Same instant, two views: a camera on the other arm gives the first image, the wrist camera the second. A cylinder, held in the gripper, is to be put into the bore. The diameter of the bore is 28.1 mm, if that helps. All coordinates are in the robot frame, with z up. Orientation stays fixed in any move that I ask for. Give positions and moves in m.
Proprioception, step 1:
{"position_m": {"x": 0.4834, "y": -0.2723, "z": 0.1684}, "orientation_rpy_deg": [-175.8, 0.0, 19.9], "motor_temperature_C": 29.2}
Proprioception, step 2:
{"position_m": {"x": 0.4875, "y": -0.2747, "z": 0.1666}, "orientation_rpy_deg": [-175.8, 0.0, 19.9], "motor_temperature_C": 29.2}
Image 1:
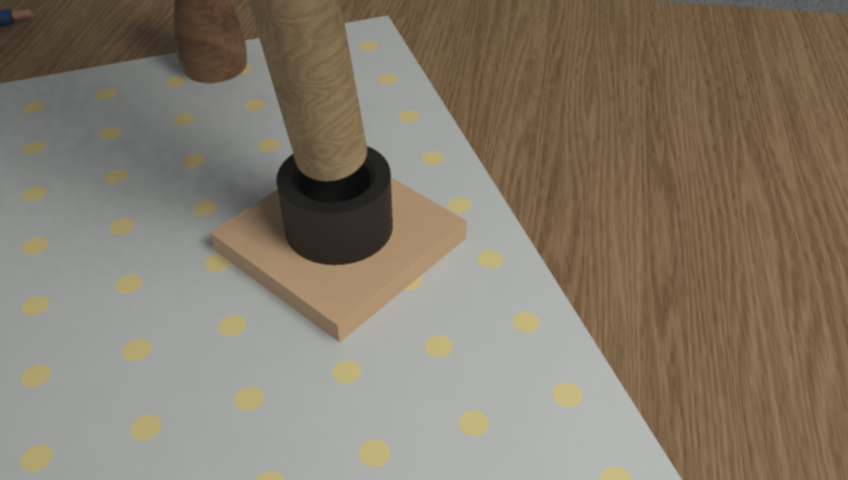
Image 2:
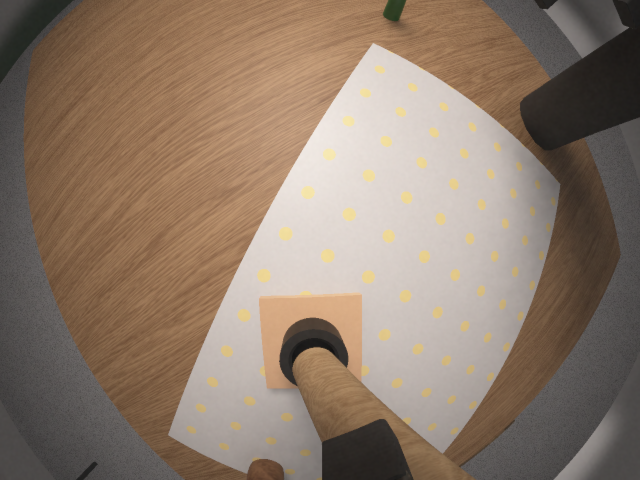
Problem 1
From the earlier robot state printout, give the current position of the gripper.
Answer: {"x": 0.4875, "y": -0.2747, "z": 0.1666}

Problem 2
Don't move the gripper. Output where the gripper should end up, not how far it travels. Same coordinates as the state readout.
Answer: {"x": 0.4875, "y": -0.2747, "z": 0.1666}

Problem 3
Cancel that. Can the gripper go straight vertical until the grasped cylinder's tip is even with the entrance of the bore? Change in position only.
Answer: {"x": 0.0000, "y": 0.0000, "z": -0.0093}

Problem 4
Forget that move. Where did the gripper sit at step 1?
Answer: {"x": 0.4834, "y": -0.2723, "z": 0.1684}
